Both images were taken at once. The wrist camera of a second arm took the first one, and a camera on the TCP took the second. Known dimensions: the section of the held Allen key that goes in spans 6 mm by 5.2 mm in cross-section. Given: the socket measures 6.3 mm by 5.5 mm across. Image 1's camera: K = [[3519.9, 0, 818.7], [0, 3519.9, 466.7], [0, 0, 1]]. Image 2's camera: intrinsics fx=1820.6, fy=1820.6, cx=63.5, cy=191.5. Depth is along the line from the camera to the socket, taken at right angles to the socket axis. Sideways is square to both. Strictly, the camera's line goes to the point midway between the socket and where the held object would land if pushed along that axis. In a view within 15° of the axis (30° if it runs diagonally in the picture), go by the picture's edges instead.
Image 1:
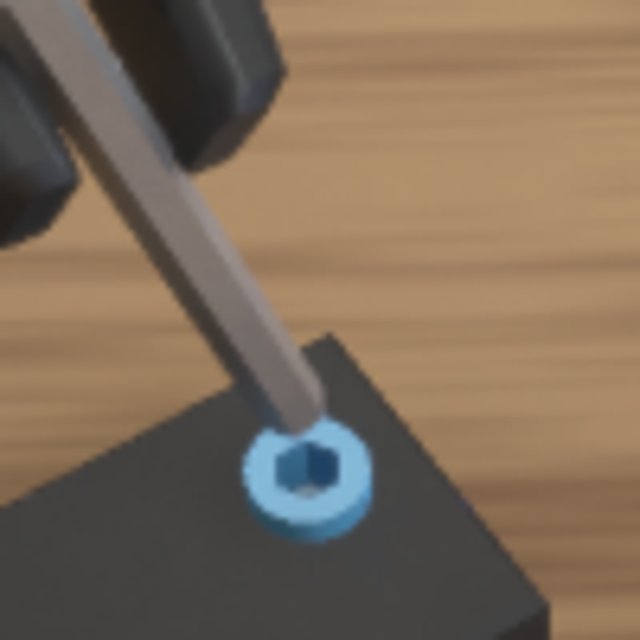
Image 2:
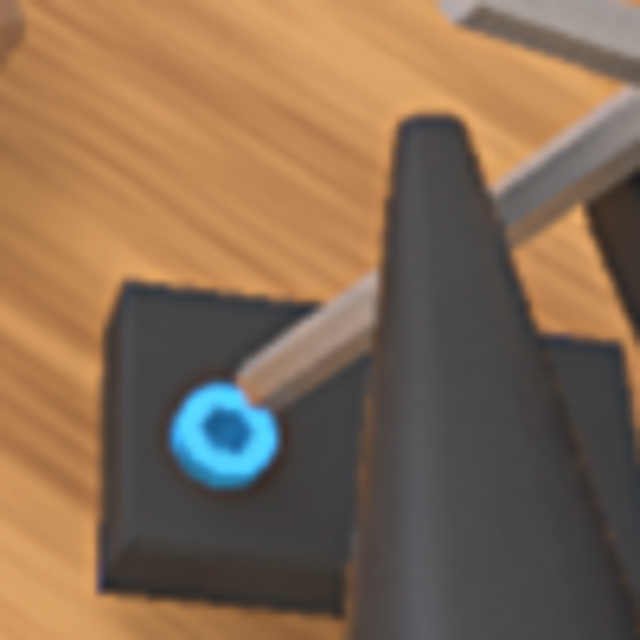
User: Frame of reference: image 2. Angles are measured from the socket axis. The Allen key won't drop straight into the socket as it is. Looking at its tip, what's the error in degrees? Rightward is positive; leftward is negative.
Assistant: -15°
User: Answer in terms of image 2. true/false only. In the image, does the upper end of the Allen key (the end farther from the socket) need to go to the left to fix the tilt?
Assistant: true
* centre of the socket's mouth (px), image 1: (307, 469)
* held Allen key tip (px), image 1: (295, 410)
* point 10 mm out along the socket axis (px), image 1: (303, 404)
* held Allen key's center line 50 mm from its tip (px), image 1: (86, 92)
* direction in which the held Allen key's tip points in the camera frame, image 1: [0.17, 0.44, 0.88]
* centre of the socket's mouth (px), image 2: (227, 430)
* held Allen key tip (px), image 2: (258, 389)
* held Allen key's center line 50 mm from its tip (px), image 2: (564, 175)
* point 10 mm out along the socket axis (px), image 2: (251, 387)
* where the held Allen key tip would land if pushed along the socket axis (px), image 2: (234, 431)
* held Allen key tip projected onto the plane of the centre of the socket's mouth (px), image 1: (299, 473)
